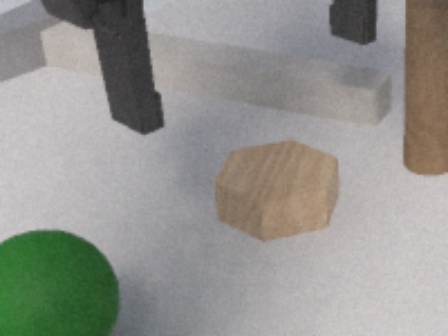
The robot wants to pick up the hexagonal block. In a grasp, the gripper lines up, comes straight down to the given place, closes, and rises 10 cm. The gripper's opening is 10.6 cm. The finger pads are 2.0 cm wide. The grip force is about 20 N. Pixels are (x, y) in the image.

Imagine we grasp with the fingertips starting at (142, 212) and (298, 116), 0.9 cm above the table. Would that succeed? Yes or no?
No
